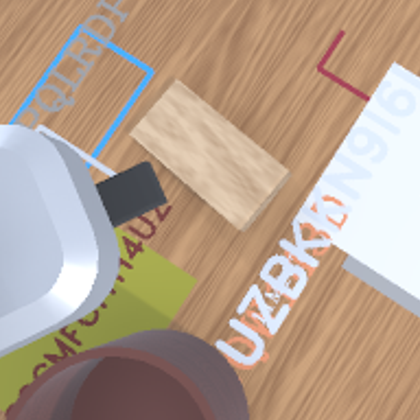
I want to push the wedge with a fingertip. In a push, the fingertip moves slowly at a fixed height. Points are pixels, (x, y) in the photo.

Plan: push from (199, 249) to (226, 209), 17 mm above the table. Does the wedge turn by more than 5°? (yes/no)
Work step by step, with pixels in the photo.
In the photo, it goes mostly up.
The center of mass is at (223, 165).
The push's line passes right of the center of mass.
Pushing up, right of the center of mass, turns it counterclockwise.
Answer: yes
